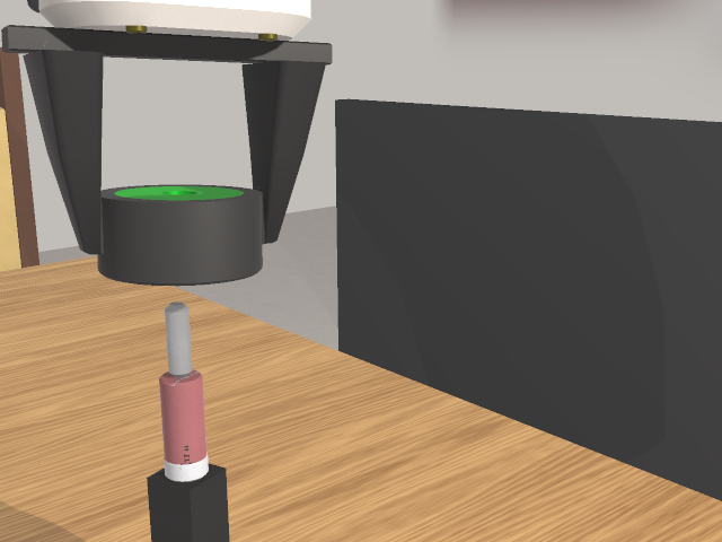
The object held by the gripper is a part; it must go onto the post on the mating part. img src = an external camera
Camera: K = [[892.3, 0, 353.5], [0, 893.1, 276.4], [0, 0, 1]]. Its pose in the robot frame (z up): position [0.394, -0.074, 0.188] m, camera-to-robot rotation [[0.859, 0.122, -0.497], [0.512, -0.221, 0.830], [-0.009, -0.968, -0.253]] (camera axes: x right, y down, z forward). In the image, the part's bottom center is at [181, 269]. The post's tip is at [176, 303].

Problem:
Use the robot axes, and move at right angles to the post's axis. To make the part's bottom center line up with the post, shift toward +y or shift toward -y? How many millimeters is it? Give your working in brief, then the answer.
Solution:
Move to the right ≈ -2.1 mm, along [0.74, 0.67, 0.00]
Move away from the viewer ≈ 15.6 mm, along [-0.67, 0.74, 0.00]
y: -2.1 × 0.67 + 15.6 × 0.74 = 10.1 mm
So: +y, 10.1 mm
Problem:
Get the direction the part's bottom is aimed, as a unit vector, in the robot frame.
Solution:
[0.00, -0.06, -1.00]
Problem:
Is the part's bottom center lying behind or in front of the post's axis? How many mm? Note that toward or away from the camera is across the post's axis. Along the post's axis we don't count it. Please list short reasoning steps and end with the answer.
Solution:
Bottom at [181, 269], post at [176, 303]
Gap along the axis ≈ 14.2 mm
Pushed straight on, it lands at [184, 318]
Its miss has a component of 15.1 px toward the viewer
Scale that way ≈ 0.97 px/mm
Offset = 15.1 / 0.97 = 15.6 mm
So: in front, 15.6 mm
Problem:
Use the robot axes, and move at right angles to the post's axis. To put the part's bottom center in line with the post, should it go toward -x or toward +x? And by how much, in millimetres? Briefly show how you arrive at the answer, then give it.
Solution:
Move to the right ≈ -2.1 mm, along [0.74, 0.67, 0.00]
Move away from the viewer ≈ 15.6 mm, along [-0.67, 0.74, 0.00]
x: -2.1 × 0.74 + 15.6 × -0.67 = -12.0 mm
So: -x, 12.0 mm
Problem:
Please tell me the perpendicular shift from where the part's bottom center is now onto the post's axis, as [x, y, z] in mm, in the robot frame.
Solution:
[-12.1, 10.1, 0.0]
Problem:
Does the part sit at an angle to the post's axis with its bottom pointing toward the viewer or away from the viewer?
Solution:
toward
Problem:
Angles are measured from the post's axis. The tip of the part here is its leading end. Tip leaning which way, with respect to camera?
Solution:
Toward the camera.
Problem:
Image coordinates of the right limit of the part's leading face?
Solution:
[262, 267]
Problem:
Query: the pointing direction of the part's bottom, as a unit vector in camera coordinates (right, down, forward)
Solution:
[-0.02, 0.98, 0.20]
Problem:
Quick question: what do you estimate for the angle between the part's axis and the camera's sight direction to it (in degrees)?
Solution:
79°
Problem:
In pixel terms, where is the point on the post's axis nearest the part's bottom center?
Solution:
[173, 257]
